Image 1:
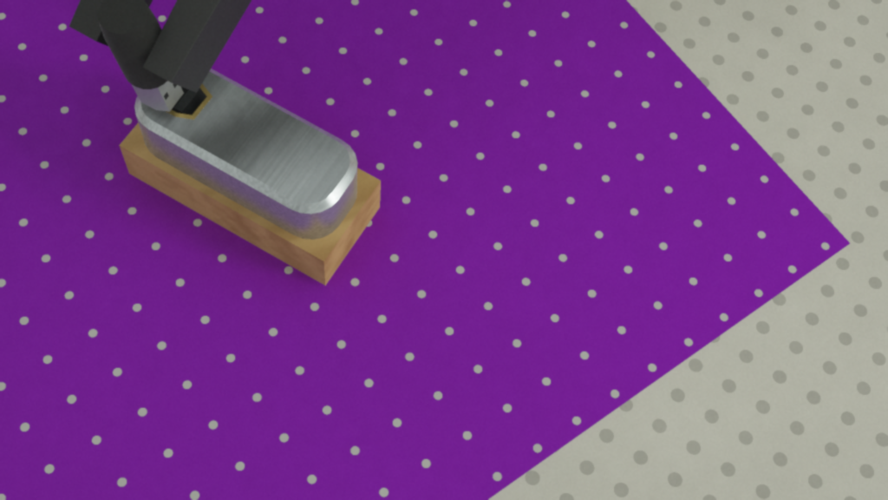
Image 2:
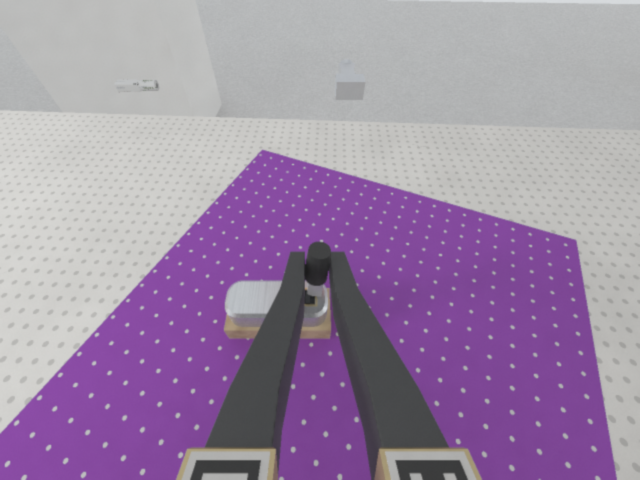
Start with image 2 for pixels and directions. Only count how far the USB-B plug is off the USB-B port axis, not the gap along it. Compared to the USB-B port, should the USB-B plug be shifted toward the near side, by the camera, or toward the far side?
Toward the near side, 3.1 mm.
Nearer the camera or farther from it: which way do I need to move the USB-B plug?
Nearer the camera.
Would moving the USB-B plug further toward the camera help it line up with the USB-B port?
Yes
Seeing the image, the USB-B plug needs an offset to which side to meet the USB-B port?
The left
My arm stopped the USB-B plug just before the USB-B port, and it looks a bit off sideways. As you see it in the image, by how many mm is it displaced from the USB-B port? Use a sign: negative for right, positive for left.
-3.4 mm
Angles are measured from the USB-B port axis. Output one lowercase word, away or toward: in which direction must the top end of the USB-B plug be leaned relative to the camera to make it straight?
toward
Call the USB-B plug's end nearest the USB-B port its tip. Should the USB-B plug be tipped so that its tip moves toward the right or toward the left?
Its tip should move toward the right.
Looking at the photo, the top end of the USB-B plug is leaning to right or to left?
right
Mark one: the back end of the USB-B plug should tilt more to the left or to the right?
left
